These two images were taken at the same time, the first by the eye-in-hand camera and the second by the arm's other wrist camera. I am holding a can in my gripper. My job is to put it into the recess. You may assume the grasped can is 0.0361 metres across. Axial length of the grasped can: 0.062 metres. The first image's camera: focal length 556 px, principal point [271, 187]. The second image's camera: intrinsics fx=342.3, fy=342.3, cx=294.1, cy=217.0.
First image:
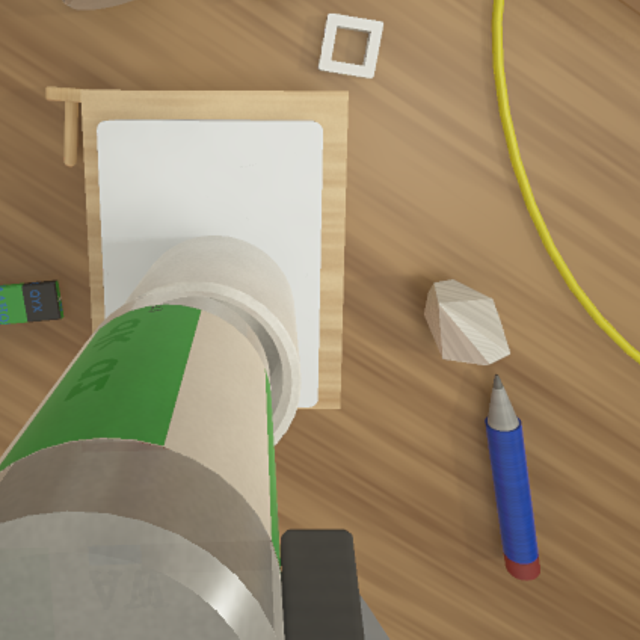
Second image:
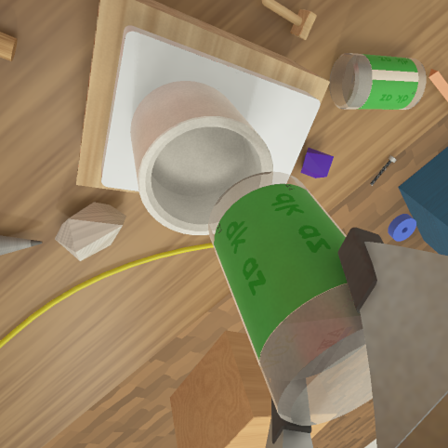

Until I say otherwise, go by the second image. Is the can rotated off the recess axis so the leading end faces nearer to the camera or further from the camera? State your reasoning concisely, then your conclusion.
Leading end at [259, 215]
50 mm back along its center line: [332, 337]
If it were straight, that would be at [330, 333]
The difference has a component of 4.5 px further from the camera
At about 2.08 px/mm, that's 4.5 / 2.08 = 2.2 mm
Its back end leans asin(2.2 / 50) = 3° that way, so its leading end points nearer to the camera
Answer: Nearer
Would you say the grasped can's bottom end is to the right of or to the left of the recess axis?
Right
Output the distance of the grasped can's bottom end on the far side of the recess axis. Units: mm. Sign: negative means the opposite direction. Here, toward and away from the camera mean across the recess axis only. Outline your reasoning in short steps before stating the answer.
The second image: leading end at [259, 215], recess at [211, 182]
The first image: leading end at [176, 378], recess at [196, 382]
Let g be the gap along the axis, d the offset away from the second image's camera, and s the offset to the right in the second image
s ≈ 9.4 mm
In the second image it looks 16.6 mm out along the axis: 0.52 g + 0.85 d - 0.06 s = 16.6
In the first image it looks 0.2 mm out along the axis: 0.49 g - 0.73 d - 0.47 s = 0.2
Solving: g = 20.7 mm, d = 7.5 mm
Answer: 7.5
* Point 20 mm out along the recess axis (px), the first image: [182, 433]
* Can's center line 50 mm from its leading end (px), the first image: [108, 605]
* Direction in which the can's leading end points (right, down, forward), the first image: [-0.03, -0.13, 0.99]
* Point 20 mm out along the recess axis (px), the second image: [225, 212]
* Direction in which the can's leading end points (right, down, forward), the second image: [-0.42, -0.59, 0.69]
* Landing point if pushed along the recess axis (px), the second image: [242, 185]
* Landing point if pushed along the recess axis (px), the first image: [192, 333]
